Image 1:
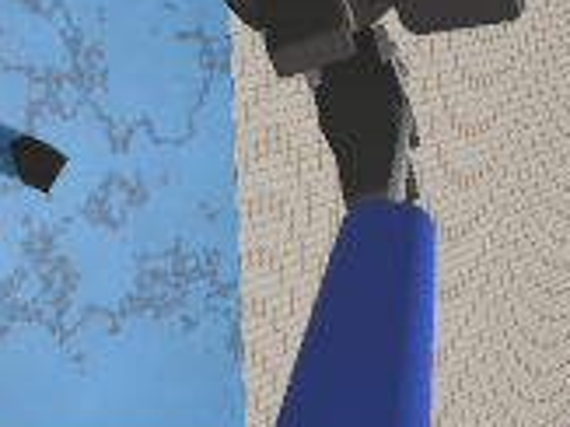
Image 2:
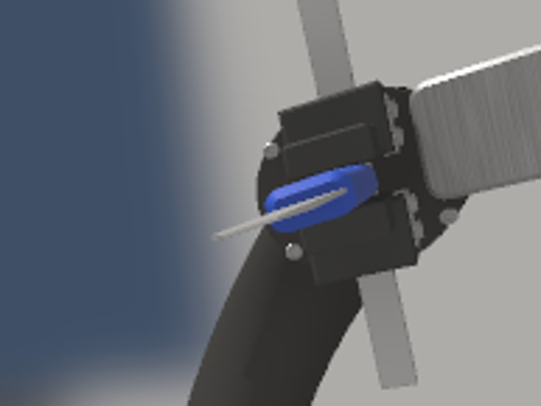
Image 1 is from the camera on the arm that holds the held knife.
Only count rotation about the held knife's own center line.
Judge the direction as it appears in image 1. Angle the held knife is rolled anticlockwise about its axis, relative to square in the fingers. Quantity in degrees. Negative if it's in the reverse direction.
-5

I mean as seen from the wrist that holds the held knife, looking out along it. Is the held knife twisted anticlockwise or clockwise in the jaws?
Clockwise

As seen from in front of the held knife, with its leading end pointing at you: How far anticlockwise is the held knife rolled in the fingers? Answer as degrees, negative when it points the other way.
5

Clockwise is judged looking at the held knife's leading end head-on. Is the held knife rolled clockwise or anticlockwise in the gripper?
Anticlockwise
